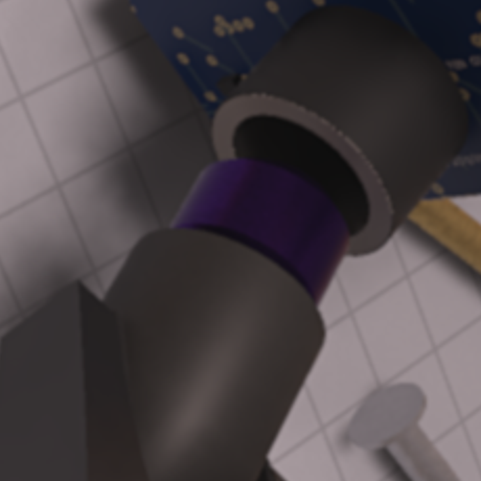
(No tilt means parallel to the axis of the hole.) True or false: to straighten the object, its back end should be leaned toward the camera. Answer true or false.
false
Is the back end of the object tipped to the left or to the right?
right
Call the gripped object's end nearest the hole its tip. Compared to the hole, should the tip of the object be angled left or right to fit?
Right.
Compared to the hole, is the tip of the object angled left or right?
Left.
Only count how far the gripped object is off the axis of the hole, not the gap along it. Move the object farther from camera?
Yes
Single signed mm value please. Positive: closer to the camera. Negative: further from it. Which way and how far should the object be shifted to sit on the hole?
-1.6
